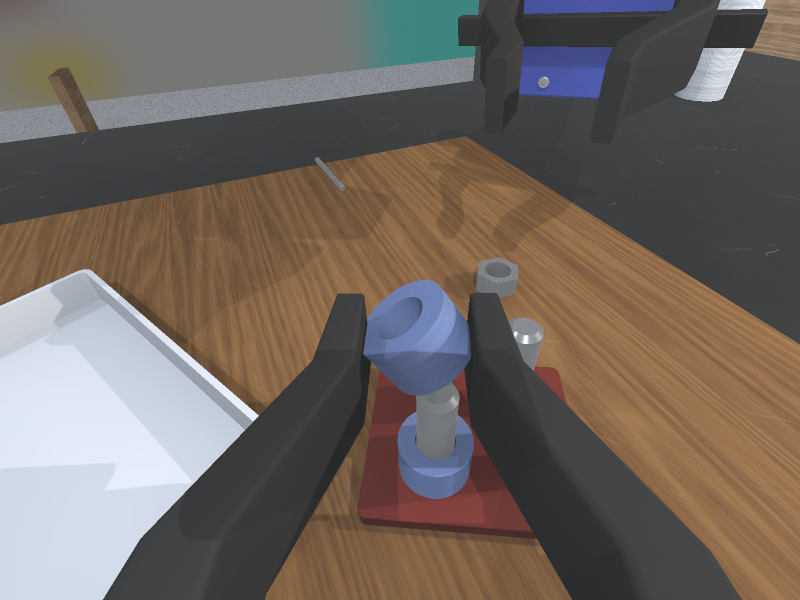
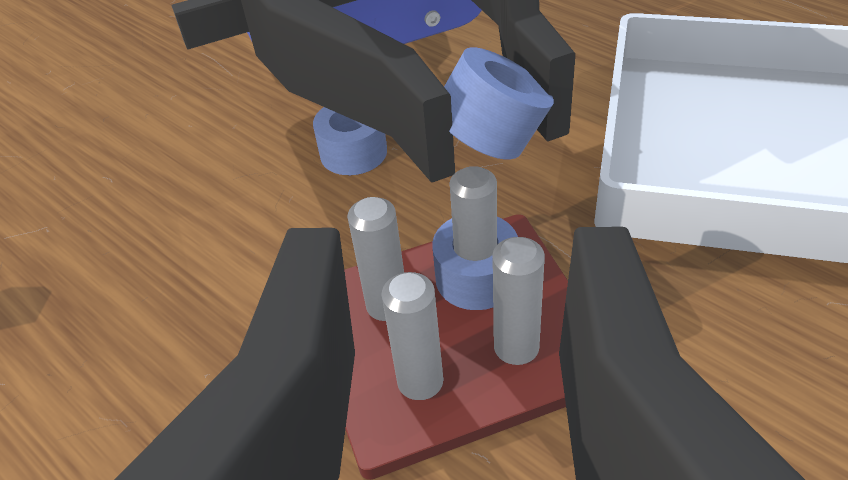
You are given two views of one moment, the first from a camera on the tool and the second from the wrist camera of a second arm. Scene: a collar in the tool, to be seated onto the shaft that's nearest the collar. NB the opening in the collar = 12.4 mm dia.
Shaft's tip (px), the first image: (437, 391)
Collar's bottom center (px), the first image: (433, 354)
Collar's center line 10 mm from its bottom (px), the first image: (410, 329)
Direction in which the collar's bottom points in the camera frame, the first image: [0.57, 0.65, 0.50]
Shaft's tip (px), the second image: (472, 177)
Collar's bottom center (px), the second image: (477, 129)
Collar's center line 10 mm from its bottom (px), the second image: (499, 93)
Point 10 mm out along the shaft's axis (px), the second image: (471, 145)
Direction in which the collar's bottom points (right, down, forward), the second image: [-0.45, 0.73, 0.51]
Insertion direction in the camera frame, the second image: [0.07, 0.68, 0.73]
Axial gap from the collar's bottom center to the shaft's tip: 14.5 mm
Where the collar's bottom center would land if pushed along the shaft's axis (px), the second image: (479, 175)
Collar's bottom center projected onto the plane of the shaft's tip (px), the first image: (431, 391)
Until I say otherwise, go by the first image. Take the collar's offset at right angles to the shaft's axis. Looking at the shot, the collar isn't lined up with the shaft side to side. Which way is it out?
Left
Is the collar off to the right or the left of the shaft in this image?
The left
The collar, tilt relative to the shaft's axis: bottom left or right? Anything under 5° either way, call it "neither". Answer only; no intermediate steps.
Right
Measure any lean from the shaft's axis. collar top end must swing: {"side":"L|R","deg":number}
{"side":"R","deg":33}
